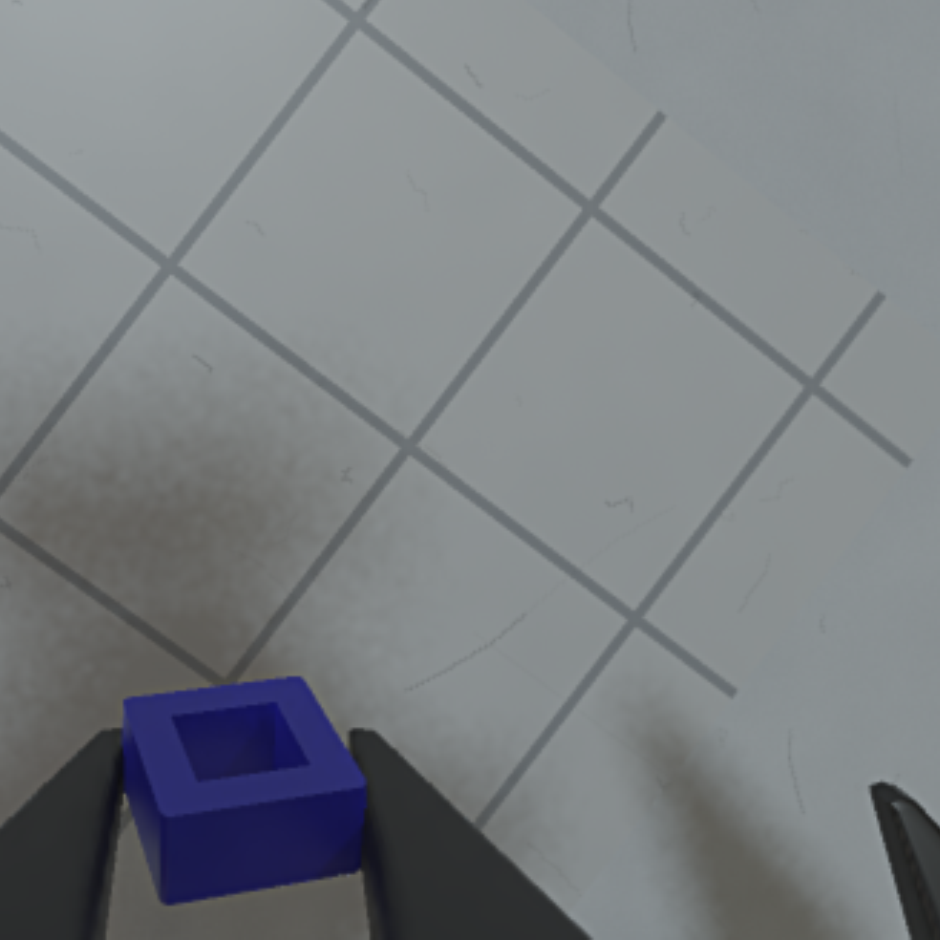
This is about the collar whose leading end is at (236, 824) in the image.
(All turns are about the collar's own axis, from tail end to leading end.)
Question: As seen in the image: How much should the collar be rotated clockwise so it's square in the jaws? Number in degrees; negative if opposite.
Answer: 16
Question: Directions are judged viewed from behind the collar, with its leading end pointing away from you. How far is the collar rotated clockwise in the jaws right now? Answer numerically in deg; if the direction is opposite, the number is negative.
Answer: -16
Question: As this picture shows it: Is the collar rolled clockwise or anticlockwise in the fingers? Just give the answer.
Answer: anticlockwise
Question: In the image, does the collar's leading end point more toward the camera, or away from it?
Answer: away
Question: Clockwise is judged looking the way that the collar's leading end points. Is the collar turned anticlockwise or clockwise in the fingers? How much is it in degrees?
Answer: anticlockwise, 16 deg
